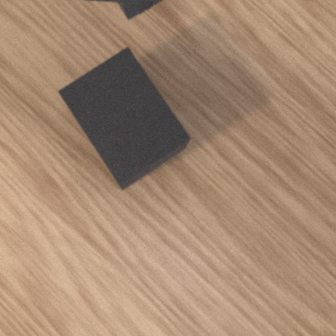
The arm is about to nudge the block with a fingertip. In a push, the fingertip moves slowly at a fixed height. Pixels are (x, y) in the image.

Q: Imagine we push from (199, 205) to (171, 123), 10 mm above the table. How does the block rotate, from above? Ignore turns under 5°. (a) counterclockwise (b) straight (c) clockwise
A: a
